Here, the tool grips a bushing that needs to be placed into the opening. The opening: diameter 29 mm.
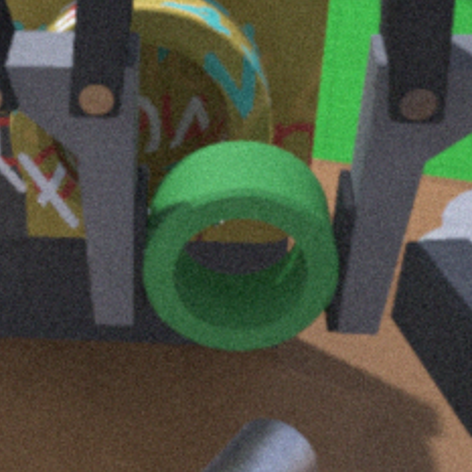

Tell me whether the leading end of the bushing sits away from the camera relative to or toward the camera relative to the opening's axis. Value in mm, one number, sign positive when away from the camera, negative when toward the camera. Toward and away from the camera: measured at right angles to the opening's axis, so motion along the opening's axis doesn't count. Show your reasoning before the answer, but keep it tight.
Leading end at (237, 222), opening at (139, 136)
Gap along the axis ≈ 6.4 mm
Pushed straight in, it lands at (236, 203)
Its miss has a component of 65.8 px away from the camera
Scale that way ≈ 5.54 px/mm
Offset = 65.8 / 5.54 = 11.9 mm
Answer: +11.9

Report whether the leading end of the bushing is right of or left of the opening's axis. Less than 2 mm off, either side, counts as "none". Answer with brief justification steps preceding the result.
Leading end at (237, 222), opening at (139, 136)
Gap along the axis ≈ 6.4 mm
Pushed straight in, it lands at (236, 203)
Its miss has a component of 100.1 px right
Scale that way ≈ 6.2 px/mm
Offset = 100.1 / 6.2 = 16.1 mm
Answer: right
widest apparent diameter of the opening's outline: 181 px
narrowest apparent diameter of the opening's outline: 165 px
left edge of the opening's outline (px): (49, 134)
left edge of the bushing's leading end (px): (148, 220)
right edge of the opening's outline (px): (230, 137)
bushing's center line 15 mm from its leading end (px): (239, 273)
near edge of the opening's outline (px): (139, 49)
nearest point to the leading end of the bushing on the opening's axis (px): (136, 154)
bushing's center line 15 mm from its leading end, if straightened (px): (239, 273)
